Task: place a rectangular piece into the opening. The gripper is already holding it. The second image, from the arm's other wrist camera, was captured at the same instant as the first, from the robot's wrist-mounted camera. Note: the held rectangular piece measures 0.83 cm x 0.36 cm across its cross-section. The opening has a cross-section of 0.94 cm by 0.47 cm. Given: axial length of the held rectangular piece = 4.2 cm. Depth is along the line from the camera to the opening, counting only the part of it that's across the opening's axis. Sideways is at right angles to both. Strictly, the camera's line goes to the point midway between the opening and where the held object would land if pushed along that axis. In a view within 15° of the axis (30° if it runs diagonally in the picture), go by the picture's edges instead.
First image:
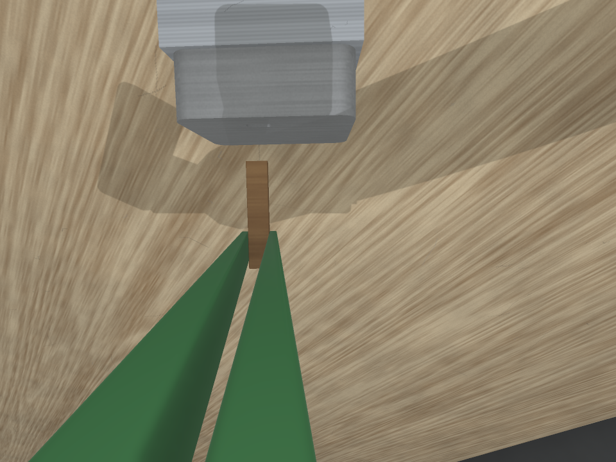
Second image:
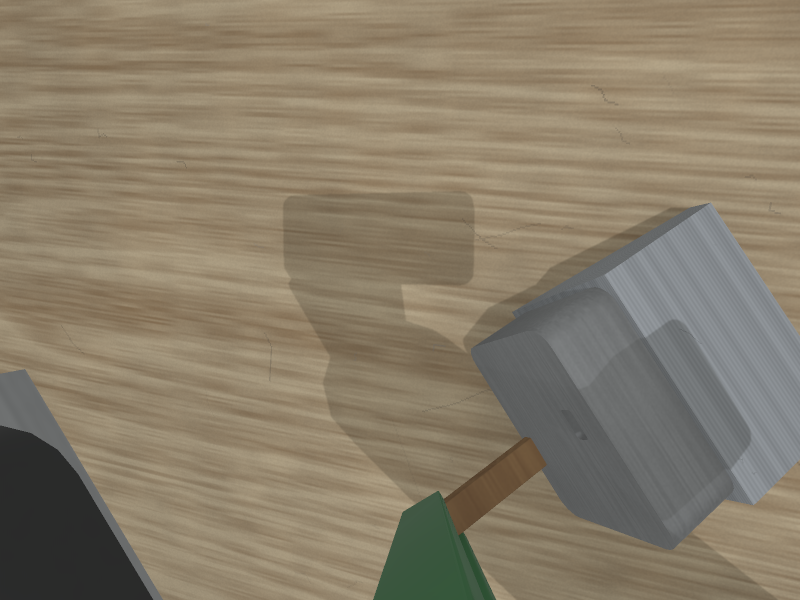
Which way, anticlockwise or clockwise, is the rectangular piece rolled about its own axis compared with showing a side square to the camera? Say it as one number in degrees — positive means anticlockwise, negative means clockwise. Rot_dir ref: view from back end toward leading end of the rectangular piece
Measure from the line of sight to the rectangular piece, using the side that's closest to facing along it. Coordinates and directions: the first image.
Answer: 8
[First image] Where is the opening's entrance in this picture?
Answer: (258, 125)
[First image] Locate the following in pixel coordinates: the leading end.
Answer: (256, 161)
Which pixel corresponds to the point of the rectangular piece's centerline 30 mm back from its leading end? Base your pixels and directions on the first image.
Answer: (259, 238)
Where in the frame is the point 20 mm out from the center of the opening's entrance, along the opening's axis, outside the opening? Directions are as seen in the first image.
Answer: (260, 178)
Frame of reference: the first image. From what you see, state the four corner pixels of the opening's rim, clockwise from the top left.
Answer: (245, 124), (270, 123), (271, 126), (248, 127)
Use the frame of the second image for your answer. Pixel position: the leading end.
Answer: (535, 450)
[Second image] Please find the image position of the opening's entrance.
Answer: (574, 424)
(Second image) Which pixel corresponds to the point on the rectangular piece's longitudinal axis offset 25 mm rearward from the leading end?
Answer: (460, 509)
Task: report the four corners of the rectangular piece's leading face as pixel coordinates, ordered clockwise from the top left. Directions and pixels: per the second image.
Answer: (524, 436), (531, 438), (547, 465), (540, 463)
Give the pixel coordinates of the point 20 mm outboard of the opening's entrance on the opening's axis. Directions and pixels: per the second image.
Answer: (518, 468)
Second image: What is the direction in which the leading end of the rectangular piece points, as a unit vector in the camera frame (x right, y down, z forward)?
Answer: [0.82, -0.49, 0.30]
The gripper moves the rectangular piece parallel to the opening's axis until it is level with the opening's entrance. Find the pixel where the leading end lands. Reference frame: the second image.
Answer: (573, 421)
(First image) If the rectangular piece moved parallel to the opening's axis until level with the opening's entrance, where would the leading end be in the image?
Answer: (255, 125)
